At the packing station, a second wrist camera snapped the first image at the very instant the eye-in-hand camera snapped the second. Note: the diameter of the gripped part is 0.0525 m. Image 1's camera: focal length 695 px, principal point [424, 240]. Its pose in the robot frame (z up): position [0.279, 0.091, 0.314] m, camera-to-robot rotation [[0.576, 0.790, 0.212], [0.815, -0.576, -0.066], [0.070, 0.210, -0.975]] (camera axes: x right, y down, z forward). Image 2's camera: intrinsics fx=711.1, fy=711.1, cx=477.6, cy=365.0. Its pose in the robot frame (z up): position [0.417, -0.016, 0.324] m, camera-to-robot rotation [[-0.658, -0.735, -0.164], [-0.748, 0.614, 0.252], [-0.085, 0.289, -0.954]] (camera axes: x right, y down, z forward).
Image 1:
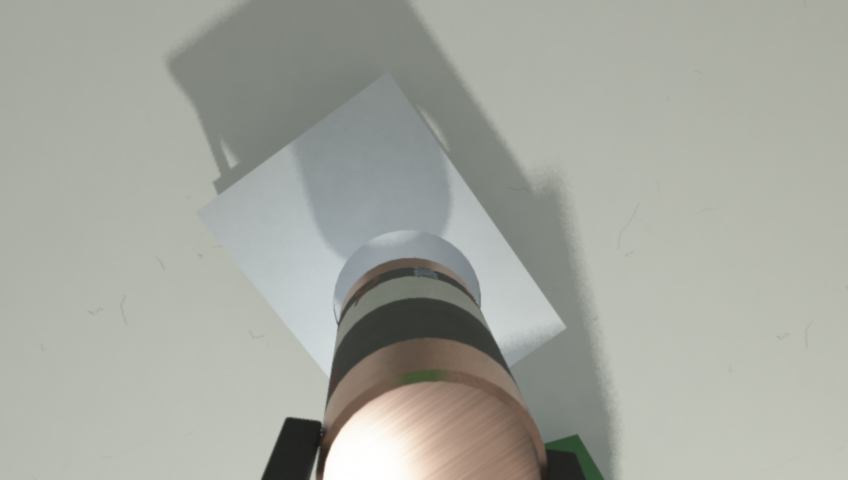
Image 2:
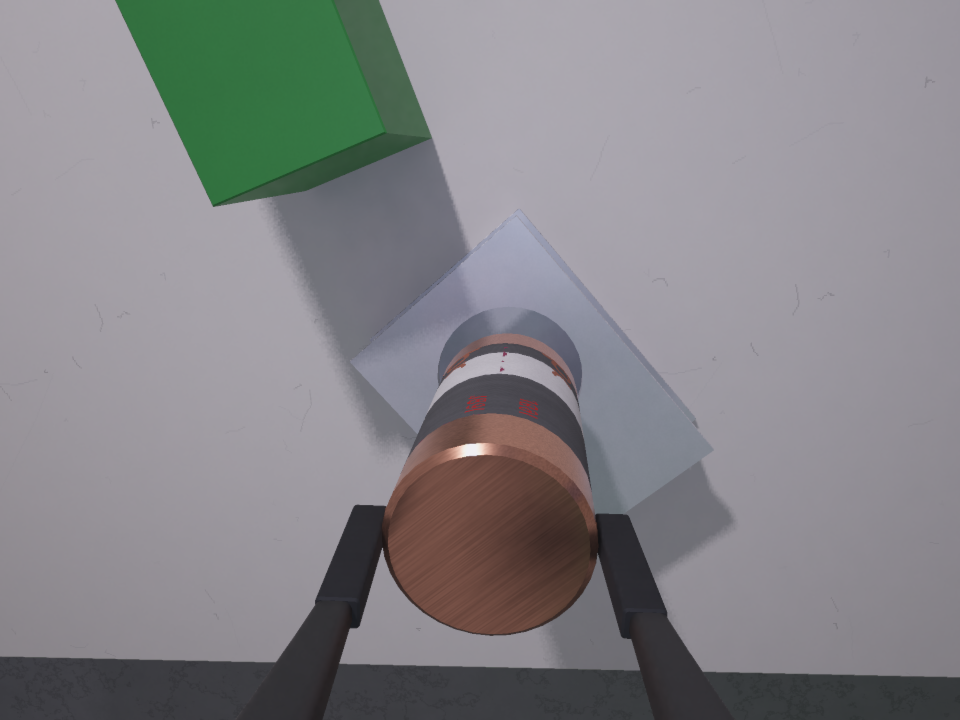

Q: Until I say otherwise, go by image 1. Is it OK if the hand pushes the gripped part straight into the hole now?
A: Yes. It's lined up and straight, so push it straight in.
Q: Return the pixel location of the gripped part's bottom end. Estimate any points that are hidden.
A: [409, 324]
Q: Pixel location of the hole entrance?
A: [407, 302]
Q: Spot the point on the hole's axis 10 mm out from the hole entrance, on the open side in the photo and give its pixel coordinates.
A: [408, 310]
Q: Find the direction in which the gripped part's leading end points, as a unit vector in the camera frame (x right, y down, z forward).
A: [-0.07, -0.21, 0.98]
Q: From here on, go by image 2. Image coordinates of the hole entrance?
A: [509, 377]
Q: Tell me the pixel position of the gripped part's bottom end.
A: [508, 398]
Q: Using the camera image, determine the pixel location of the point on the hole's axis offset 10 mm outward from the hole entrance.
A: [508, 385]
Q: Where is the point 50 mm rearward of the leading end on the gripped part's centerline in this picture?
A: [500, 451]
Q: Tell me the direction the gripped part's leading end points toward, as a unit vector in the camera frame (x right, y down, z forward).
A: [0.08, -0.29, 0.95]
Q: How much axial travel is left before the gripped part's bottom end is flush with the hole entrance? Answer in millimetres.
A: 26.8 mm
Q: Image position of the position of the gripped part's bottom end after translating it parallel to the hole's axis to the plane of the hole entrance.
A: [510, 377]
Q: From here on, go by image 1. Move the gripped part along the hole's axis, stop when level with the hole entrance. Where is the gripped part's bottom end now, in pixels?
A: [406, 303]
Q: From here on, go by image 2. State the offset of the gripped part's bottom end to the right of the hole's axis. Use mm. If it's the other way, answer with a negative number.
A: 0.5
